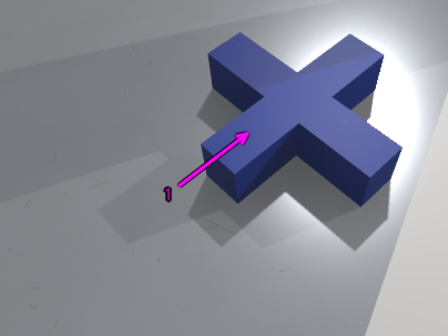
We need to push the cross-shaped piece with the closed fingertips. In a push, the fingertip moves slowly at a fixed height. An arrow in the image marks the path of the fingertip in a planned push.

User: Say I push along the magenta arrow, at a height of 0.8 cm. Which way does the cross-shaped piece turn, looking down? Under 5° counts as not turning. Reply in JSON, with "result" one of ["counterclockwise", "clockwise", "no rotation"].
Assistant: {"result": "clockwise"}
